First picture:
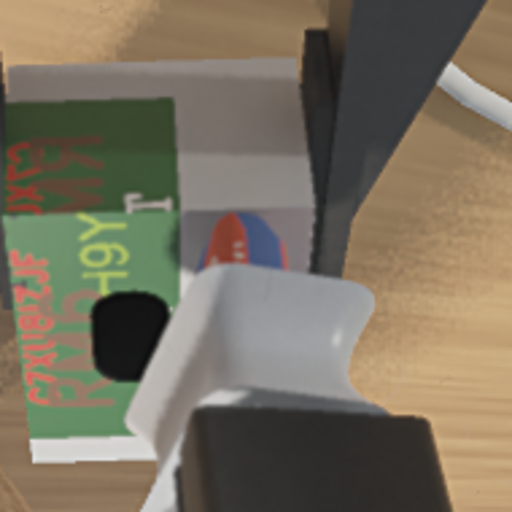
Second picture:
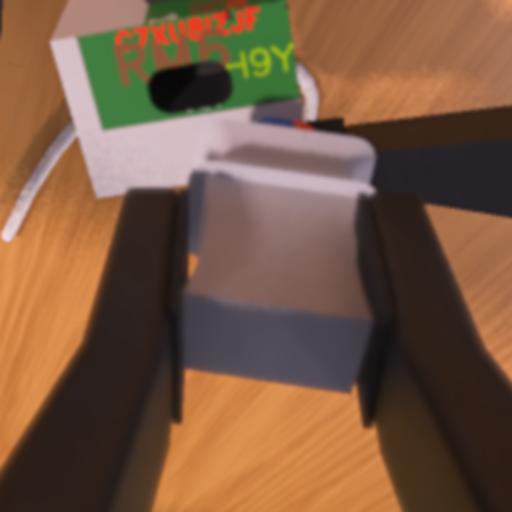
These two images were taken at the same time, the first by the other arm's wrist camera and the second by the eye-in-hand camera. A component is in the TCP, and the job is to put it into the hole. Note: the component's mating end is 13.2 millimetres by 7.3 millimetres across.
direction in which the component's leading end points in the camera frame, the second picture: [0.11, -0.59, 0.80]
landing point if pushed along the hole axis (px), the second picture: [283, 128]
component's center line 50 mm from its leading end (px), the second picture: [271, 321]

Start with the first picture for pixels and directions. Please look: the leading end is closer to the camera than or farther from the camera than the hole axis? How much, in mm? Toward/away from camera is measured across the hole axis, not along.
closer, 14.0 mm

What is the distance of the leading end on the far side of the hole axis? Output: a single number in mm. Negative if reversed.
-14.0

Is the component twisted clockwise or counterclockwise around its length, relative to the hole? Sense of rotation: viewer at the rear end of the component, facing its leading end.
clockwise

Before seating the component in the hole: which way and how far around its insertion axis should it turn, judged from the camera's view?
counterclockwise 17°
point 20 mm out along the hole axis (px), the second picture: [185, 142]
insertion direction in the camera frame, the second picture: [0.03, -0.57, 0.82]
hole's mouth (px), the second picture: [190, 87]
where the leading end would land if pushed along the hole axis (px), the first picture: [232, 236]
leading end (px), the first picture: [232, 244]

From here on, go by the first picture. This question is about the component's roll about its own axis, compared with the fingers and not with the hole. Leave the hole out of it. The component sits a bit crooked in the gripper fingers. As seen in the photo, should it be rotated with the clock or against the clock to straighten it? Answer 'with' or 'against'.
against
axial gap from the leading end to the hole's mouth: 1.1 mm
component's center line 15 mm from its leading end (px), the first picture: [244, 367]
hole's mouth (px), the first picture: [131, 338]
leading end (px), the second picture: [283, 131]

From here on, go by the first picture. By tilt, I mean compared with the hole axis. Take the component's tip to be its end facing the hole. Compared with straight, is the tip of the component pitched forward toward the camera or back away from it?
The tip is pitched forward toward the camera.
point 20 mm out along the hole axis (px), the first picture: [135, 489]

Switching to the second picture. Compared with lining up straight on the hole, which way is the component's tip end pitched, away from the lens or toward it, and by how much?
Toward the lens, 2°

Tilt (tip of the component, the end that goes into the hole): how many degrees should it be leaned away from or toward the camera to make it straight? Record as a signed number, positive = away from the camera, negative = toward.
2°
